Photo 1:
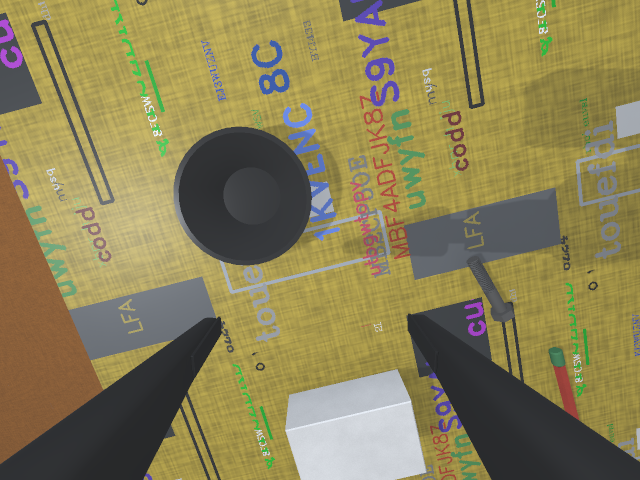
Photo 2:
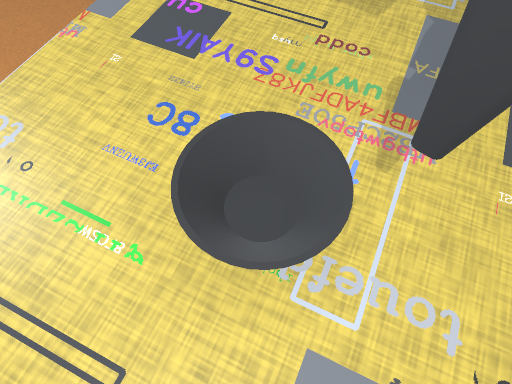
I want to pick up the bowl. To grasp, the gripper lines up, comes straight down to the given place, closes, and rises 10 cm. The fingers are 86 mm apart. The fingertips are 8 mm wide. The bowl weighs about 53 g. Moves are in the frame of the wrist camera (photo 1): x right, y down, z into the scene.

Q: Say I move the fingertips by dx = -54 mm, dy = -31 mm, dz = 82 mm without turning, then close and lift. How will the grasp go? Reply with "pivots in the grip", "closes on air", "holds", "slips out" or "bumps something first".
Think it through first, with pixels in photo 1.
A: Open fingertips: [182, 250] and [301, 249]
Their height above the table: 21 mm
Way in: clear.
The fingers overlap it by 13 mm from their tips.
They meet a corner or a slope.
That's too steep for friction to hold.
Answer: slips out
